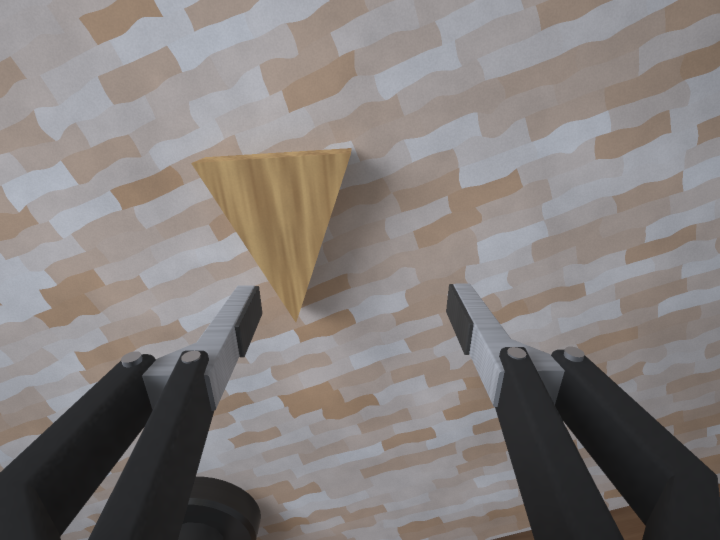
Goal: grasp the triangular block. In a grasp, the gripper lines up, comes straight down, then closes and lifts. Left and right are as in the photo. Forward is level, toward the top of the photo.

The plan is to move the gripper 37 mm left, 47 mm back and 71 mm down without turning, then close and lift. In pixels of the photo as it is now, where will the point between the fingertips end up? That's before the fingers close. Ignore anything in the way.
[293, 310]

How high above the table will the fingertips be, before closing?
4 mm

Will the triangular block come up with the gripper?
Yes.

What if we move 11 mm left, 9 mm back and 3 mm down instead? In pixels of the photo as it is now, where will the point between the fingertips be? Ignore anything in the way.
[325, 314]

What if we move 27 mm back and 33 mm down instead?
[354, 315]

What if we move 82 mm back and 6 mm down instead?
[355, 441]

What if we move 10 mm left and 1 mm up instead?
[328, 300]
